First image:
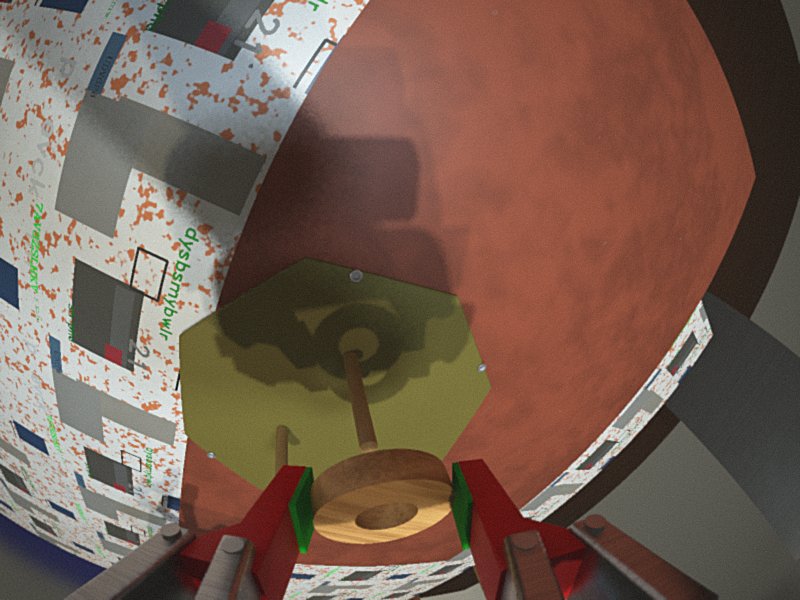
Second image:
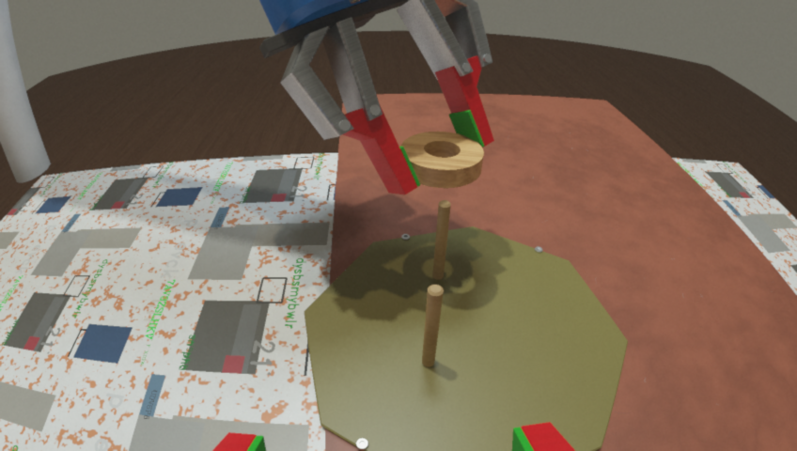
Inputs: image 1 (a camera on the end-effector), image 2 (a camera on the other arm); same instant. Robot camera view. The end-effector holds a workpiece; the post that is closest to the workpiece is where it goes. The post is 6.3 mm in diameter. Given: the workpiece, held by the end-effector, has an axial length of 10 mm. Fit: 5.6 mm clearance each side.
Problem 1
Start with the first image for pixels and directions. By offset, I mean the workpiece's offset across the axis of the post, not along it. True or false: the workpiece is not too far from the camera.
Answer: True
